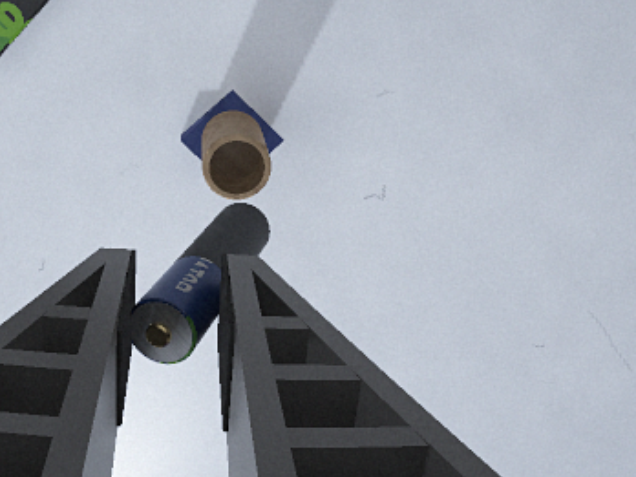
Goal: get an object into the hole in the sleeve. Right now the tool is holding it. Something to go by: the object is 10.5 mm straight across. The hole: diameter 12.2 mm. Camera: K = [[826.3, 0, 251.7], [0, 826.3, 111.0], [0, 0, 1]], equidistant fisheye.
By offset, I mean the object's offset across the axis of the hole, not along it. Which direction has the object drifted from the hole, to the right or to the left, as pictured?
It has drifted to the left.
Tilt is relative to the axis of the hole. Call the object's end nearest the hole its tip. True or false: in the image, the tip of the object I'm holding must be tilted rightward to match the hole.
False
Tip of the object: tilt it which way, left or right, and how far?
18° to the left
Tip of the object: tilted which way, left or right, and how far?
18° to the right
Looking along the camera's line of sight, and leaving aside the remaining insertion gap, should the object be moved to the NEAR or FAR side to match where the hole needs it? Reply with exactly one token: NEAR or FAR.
NEAR
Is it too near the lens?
No
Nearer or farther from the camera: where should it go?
nearer
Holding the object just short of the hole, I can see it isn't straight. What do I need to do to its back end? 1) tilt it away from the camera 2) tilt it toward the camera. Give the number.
1
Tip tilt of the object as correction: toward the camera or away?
As correction, the tip should be tilted 3° toward the camera.
